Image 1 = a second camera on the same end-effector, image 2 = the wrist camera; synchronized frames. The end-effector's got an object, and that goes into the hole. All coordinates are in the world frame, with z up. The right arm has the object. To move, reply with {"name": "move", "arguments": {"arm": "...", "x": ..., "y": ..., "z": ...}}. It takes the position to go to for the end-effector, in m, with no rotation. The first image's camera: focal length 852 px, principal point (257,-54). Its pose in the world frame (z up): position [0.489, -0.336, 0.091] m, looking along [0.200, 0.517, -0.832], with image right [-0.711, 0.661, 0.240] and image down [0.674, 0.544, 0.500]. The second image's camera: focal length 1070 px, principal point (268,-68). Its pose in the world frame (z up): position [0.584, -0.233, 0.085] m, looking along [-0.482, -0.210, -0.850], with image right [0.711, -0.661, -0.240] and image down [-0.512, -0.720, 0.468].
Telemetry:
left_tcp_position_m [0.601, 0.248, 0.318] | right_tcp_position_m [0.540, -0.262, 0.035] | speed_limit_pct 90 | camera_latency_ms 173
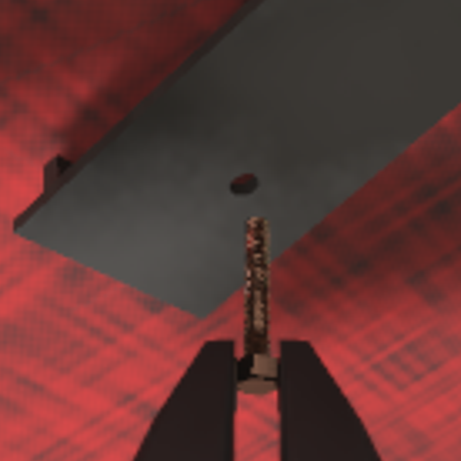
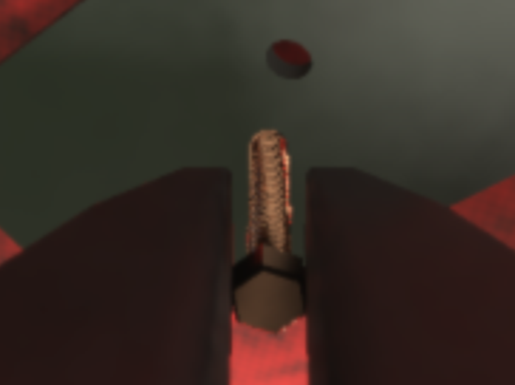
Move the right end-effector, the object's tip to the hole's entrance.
{"name": "move", "arguments": {"arm": "right", "x": 0.541, "y": -0.260, "z": 0.026}}
